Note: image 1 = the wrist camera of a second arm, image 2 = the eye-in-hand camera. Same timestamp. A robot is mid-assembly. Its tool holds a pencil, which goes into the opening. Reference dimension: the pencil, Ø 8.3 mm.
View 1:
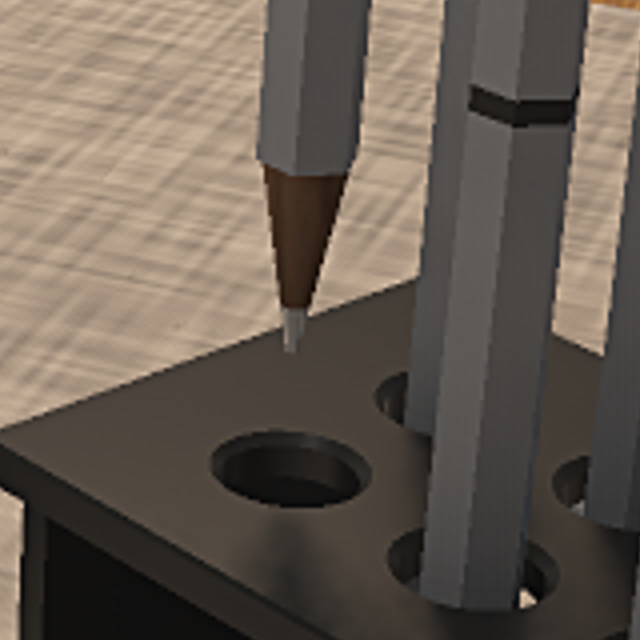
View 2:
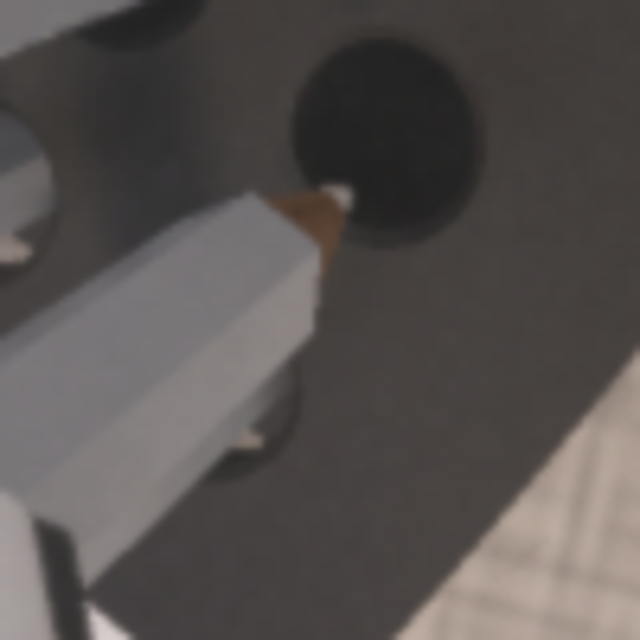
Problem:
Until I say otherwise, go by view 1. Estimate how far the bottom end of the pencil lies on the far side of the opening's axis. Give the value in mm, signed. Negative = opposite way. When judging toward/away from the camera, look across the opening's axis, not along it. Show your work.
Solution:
View 1: leading end at (291, 351), opening at (290, 468)
View 2: leading end at (344, 195), opening at (378, 138)
Let g be the gap along the axis, d the offset away from view 1's camera, and s the offset to the right in view 1
s ≈ -0.7 mm
In view 1 it looks 9.3 mm out along the axis: 0.88 g + 0.47 d = 9.3
In view 2 it looks 1.3 mm across the axis (down is positive): 0.85 d - 0.52 s = 1.3
Solving: g = 10.0 mm, d = 1.1 mm
=> 1.1
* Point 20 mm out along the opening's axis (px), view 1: (308, 242)
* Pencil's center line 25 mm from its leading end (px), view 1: (315, 57)
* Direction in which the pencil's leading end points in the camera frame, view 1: [-0.04, 0.92, 0.39]
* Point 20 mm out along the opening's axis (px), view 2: (272, 221)
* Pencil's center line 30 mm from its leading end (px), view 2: (136, 363)
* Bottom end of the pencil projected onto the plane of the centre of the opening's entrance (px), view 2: (391, 156)
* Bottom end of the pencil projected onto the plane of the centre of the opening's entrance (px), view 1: (282, 461)
